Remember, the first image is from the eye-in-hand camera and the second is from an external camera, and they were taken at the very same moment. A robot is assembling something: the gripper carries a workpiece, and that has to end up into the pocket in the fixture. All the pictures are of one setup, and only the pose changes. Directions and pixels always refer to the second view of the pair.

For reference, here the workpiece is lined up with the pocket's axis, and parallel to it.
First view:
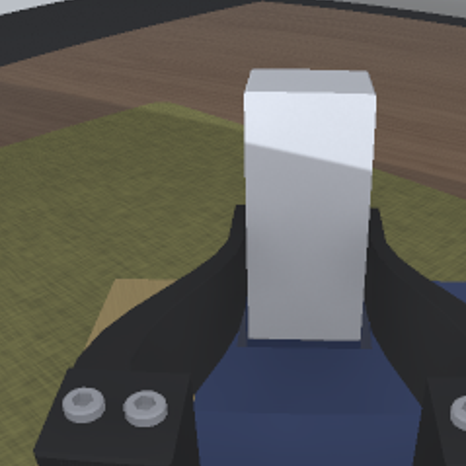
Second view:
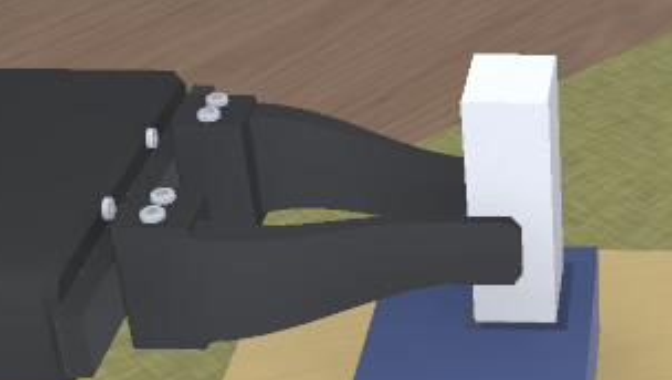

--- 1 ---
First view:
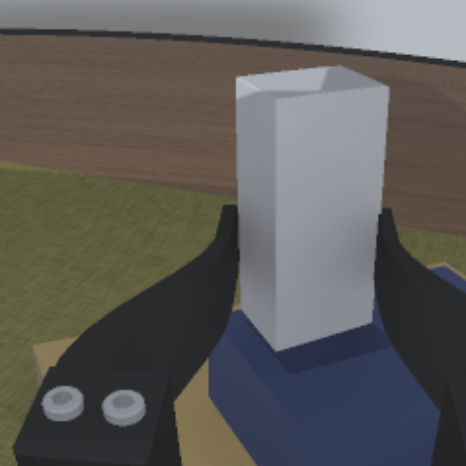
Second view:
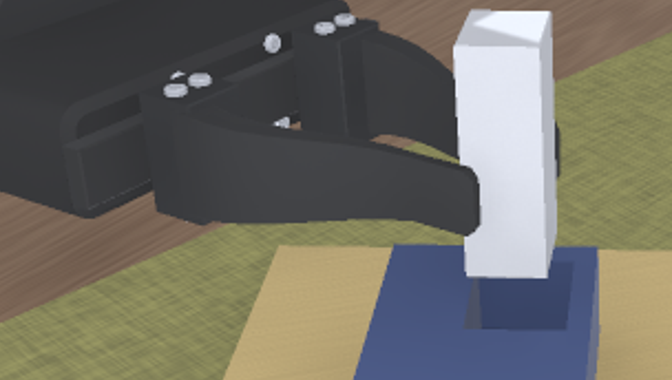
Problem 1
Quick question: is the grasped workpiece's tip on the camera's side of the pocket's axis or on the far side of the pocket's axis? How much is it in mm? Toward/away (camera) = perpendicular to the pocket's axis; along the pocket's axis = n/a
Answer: Far side, 6.5 mm
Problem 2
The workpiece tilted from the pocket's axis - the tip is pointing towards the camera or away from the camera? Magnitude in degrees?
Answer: Towards, 4.7°
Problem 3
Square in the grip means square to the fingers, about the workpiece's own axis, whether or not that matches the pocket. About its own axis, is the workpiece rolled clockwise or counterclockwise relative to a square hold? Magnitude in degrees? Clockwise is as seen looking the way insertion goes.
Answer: Counterclockwise, 28.3°
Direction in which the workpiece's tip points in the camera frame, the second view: [-0.01, 0.89, 0.46]

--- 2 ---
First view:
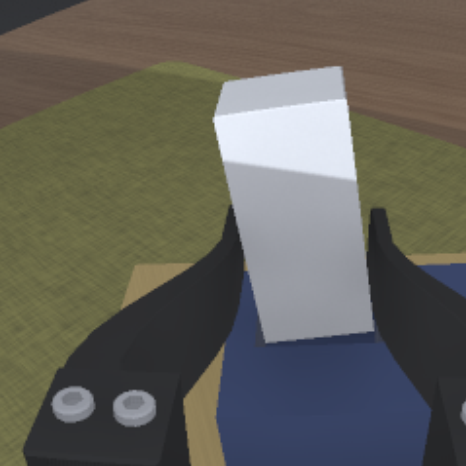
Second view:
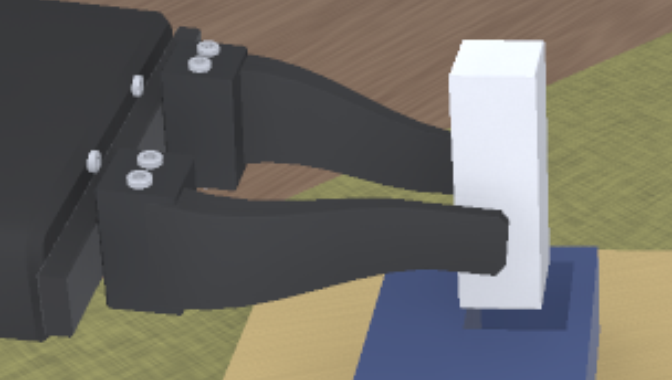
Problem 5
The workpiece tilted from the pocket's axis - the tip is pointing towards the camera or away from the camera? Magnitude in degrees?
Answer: Towards, 5.6°
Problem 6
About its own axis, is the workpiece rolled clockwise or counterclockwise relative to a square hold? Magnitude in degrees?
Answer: Counterclockwise, 0.2°
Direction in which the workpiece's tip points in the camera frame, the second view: [-0.01, 0.90, 0.44]
